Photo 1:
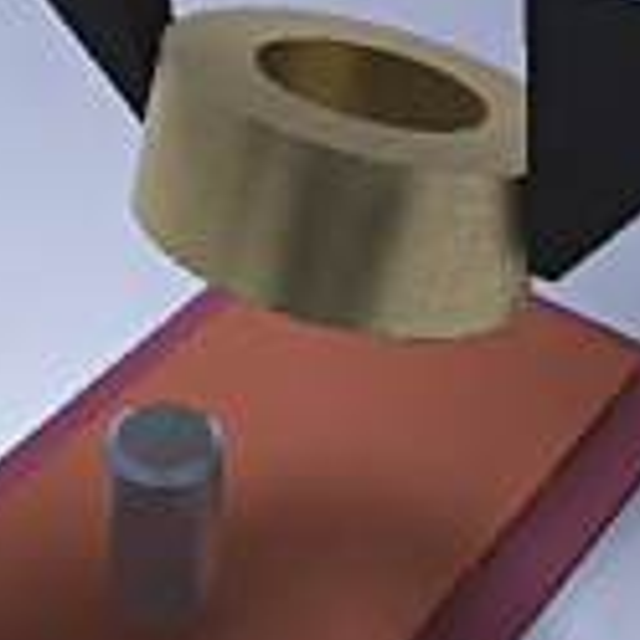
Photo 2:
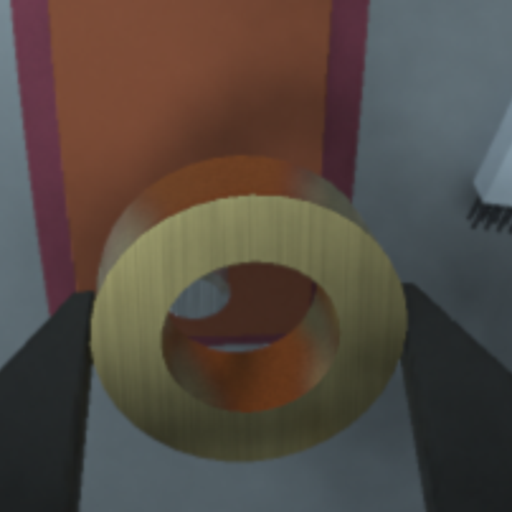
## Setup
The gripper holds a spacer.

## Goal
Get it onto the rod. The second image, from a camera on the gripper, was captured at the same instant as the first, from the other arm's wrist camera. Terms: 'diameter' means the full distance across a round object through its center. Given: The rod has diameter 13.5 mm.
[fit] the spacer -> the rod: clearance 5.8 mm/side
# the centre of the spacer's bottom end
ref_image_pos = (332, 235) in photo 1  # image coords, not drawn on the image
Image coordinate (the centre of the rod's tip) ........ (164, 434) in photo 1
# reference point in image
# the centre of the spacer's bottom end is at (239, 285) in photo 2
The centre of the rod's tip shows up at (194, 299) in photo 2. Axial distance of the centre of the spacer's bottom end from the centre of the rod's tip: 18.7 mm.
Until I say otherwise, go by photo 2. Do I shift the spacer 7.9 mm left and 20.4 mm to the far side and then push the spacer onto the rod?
Not yet. Swing the spacer's tail end 3° left and 16° to the far side, pivoting on its leading end. Then make that move, and push it straight on.
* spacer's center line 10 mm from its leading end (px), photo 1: (354, 153)
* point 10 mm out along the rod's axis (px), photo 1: (163, 367)
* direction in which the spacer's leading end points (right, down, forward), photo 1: [-0.17, 0.81, 0.56]
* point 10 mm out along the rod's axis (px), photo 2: (194, 335)
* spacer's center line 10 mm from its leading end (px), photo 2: (245, 313)
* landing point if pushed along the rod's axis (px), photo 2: (233, 215)
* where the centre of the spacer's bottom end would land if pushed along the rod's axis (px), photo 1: (323, 363)
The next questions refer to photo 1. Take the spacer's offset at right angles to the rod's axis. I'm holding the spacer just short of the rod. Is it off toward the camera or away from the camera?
It's off away from the camera.
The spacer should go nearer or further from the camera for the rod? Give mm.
Nearer, 12.8 mm.
